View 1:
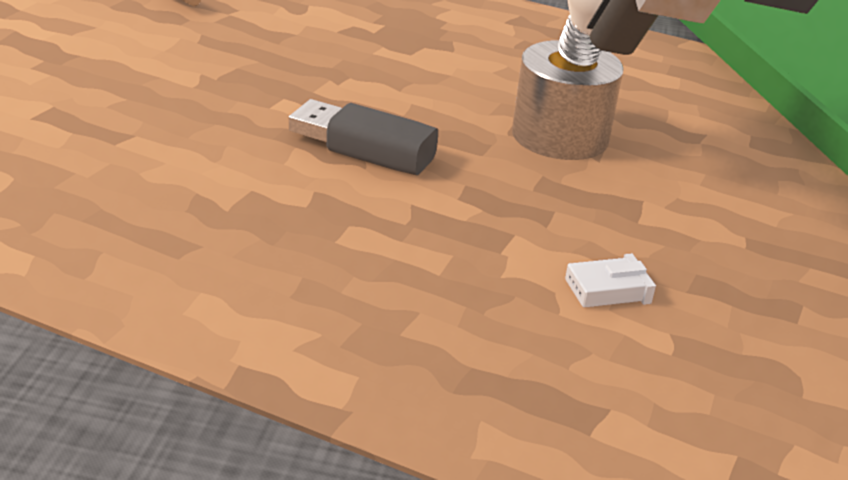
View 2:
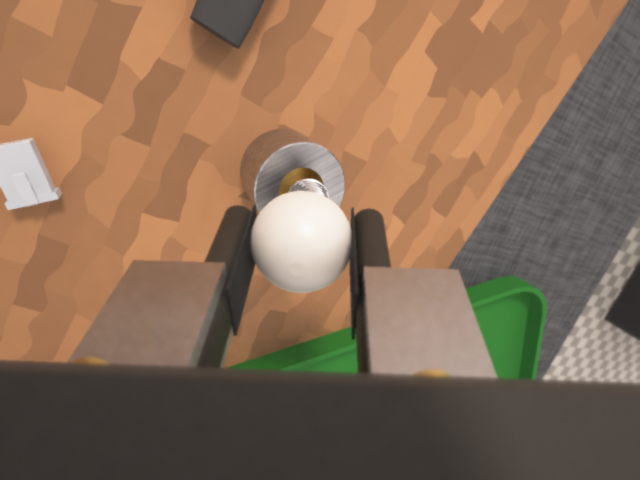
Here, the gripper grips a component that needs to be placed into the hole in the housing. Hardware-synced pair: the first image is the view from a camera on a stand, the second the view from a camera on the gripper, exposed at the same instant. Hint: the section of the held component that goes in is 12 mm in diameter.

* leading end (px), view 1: (578, 50)
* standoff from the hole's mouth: 2 mm

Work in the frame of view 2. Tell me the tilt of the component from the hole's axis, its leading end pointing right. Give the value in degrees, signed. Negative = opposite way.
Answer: +22

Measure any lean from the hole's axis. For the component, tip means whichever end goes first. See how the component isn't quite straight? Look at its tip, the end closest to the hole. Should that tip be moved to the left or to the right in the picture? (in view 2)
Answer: Left
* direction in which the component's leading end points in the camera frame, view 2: [0.04, -0.48, 0.88]

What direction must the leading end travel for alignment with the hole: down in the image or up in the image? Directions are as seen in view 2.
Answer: up

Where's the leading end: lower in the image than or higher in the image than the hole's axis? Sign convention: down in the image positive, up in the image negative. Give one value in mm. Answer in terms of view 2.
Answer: +1
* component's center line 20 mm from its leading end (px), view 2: (303, 229)
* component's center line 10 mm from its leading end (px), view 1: (589, 24)
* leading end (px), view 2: (308, 197)
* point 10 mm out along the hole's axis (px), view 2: (313, 201)
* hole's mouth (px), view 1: (572, 61)
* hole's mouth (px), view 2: (301, 190)
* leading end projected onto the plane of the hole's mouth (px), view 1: (576, 59)
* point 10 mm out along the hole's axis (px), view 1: (578, 26)

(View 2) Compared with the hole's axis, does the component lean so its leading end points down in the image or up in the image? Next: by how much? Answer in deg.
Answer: 4° up

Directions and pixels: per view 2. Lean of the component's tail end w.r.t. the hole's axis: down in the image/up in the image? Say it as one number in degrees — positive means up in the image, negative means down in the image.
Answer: -4
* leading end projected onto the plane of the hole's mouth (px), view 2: (306, 194)
